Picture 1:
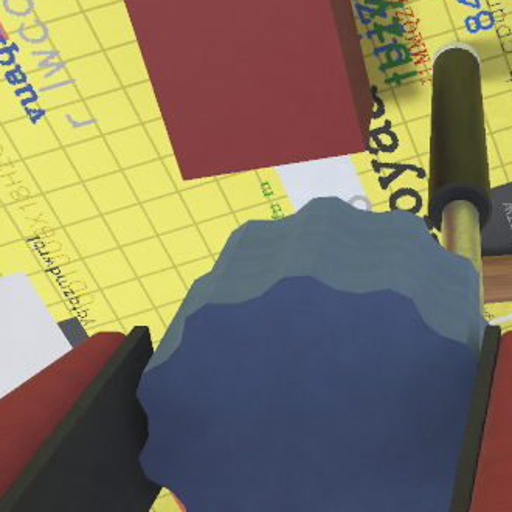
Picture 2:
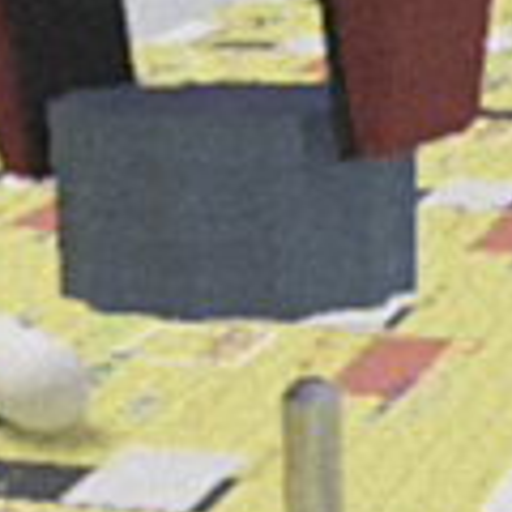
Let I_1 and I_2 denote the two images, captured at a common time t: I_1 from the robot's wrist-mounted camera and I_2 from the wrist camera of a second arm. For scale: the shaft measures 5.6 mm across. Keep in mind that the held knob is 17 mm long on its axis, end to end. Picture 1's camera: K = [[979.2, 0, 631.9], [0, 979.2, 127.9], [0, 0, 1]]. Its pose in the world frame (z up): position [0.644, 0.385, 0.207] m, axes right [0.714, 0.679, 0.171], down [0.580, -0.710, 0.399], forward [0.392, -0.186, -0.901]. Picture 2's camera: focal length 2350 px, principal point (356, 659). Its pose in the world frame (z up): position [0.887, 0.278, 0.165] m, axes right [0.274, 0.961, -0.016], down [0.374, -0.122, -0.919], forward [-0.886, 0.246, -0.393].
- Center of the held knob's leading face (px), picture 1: (342, 331)
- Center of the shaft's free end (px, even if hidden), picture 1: (463, 355)
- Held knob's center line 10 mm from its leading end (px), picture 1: (330, 383)
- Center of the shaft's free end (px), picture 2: (310, 380)
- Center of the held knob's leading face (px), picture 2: (238, 289)
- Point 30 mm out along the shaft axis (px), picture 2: (302, 33)
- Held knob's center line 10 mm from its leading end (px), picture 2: (236, 180)
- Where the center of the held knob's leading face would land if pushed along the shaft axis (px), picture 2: (240, 339)
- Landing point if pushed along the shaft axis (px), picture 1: (346, 307)
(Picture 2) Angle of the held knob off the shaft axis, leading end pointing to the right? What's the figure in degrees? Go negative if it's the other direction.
-1
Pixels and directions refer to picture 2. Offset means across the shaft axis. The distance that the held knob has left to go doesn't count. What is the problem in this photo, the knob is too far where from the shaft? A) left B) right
A
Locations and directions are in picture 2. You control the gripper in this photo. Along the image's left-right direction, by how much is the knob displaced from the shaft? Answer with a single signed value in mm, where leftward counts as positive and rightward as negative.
+6 mm
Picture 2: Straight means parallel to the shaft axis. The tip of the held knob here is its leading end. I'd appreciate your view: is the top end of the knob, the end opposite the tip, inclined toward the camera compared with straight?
No
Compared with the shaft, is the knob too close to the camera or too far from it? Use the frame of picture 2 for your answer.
Too far
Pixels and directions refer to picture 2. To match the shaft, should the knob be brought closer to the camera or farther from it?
Closer
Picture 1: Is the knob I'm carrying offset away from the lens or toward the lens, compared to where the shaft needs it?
It's offset toward the lens.
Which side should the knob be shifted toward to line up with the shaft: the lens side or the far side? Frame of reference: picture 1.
the far side
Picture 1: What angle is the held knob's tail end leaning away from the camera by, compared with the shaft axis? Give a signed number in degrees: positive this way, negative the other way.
-3
